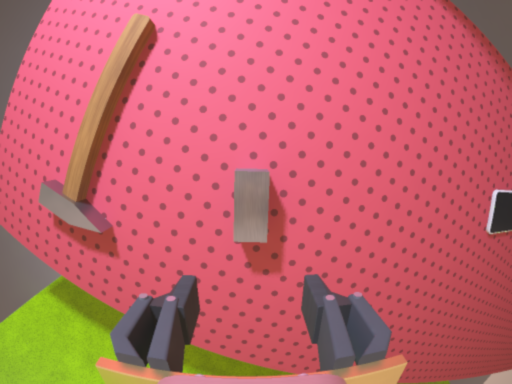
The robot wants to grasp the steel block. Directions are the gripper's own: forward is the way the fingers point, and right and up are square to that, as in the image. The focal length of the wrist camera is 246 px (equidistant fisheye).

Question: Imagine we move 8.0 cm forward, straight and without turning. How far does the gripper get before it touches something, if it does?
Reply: All the way
